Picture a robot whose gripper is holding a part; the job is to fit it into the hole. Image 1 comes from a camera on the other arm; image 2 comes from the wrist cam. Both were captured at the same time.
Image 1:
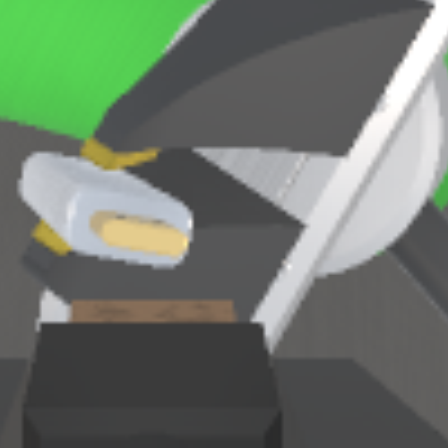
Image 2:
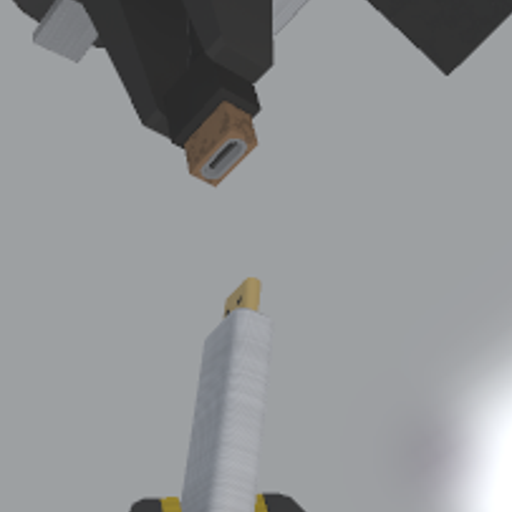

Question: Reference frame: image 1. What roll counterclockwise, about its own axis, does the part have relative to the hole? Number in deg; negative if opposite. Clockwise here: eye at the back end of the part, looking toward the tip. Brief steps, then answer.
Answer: Across its tip, its midline runs from [142, 252] to [148, 224]
Matched to the hole, that would run from [145, 252] to [145, 224]
So it's rolled about 12° counterclockwise
Answer: 12
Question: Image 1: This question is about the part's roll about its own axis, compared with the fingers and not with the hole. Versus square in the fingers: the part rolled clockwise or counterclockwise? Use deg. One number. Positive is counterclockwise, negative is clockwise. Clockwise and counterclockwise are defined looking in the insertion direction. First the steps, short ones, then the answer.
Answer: Across its tip, its midline runs from [142, 252] to [148, 224]
Square in the fingers, that would run from [139, 250] to [151, 225]
So it's rolled about 17° clockwise
Answer: -17
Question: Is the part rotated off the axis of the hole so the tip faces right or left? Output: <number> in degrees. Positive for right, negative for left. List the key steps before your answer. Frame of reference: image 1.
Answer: Tip at [145, 238]
30 mm back along its center line: [89, 198]
If it were straight, that would be at [146, 162]
The difference has a component of 56.4 px left
At about 8.86 px/mm, that's 56.4 / 8.86 = 6.4 mm
Its back end leans asin(6.4 / 30) = 12° that way, so its tip points right
Answer: 12
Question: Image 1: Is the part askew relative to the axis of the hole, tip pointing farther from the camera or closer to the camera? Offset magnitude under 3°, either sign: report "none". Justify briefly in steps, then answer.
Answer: Tip at [145, 238]
30 mm back along its center line: [89, 198]
If it were straight, that would be at [146, 162]
The difference has a component of 34.2 px farther from the camera
At about 8.86 px/mm, that's 34.2 / 8.86 = 3.9 mm
Its back end leans asin(3.9 / 30) = 7° that way, so its tip points closer to the camera
Answer: closer
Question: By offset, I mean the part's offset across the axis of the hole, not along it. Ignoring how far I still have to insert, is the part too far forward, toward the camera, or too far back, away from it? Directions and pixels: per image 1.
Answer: It's too far back.
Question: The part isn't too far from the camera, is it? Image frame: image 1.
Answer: Yes, it is.
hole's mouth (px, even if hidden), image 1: [151, 340]
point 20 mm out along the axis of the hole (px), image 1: [151, 257]
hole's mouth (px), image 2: [223, 159]
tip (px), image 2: [243, 291]
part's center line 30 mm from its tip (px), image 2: [220, 478]
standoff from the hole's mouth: 29.9 mm
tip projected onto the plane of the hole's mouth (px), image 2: [215, 158]
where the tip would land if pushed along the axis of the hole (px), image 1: [143, 357]
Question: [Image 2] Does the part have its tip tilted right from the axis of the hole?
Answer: yes
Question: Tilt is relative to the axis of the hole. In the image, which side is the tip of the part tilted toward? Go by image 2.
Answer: Right
